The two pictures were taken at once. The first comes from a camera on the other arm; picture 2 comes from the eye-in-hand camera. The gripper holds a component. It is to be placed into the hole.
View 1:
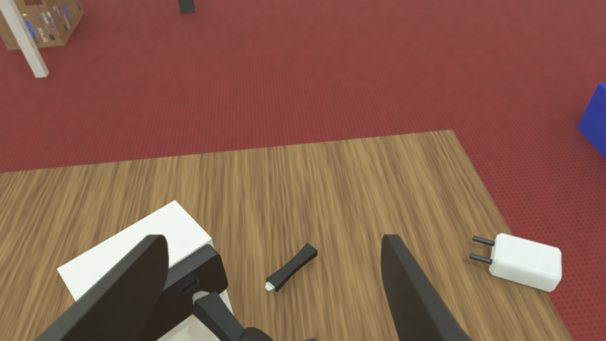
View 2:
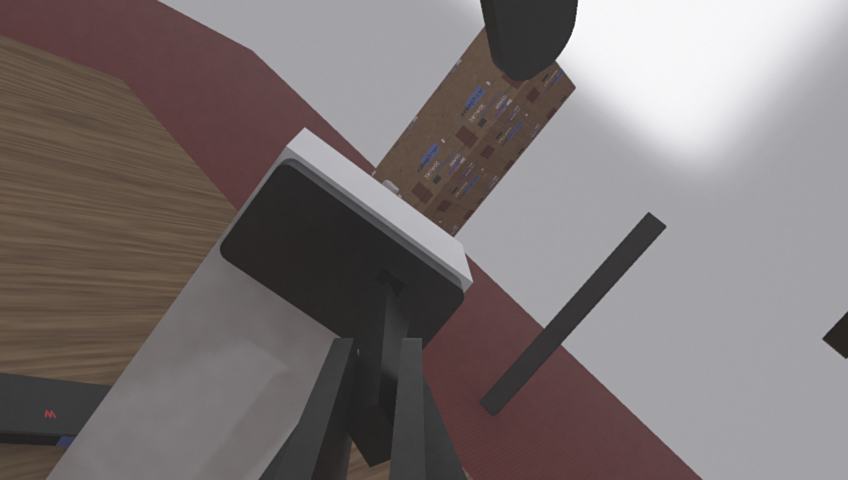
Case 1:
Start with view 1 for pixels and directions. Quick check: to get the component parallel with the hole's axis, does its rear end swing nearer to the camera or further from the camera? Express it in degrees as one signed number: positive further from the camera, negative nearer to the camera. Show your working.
If it were straight, the component would be seen about 57° from end-on
It's seen about 62° from end-on
Its rear end leans 62 - 57 = 5° further from the camera, so its tip points nearer to the camera
Answer: -5
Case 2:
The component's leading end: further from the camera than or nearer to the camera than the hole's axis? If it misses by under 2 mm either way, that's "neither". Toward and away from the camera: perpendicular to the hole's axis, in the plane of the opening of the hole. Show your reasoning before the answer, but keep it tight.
View 1: tip at (197, 293), hole at (191, 286)
View 2: tip at (386, 298), hole at (391, 284)
Let g be the gap along the axis, d the offset away from view 1's camera, and s the offset to the right in view 1
s ≈ 0.0 mm
In view 1 it looks 4.1 mm out along the axis: 0.83 g + 0.56 d = 4.1
In view 2 it looks 3.4 mm out along the axis: 0.36 g + 0.84 d + 0.4 s = 3.4
Solving: g = 3.1 mm, d = 2.7 mm
Answer: Further
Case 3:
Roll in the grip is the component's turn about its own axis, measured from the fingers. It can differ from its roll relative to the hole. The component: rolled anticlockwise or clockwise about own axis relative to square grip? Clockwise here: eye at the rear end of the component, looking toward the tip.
Anticlockwise
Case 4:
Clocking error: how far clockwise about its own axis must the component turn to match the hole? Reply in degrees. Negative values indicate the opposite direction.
-27
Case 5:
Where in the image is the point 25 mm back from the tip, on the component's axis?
(231, 333)
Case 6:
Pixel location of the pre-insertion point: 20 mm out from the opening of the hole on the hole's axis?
(215, 316)
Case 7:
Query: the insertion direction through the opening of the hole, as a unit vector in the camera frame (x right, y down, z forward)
[-0.67, -0.49, 0.56]
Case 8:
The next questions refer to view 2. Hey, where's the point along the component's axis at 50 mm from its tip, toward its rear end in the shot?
(374, 426)
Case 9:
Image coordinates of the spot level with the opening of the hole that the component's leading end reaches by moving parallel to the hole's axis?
(386, 293)
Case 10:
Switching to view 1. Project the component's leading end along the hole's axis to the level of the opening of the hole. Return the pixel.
(193, 289)
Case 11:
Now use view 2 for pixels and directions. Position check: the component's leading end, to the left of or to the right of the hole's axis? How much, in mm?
Left, 1.1 mm
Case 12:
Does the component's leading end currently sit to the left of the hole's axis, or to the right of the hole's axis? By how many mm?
Left, 1.1 mm
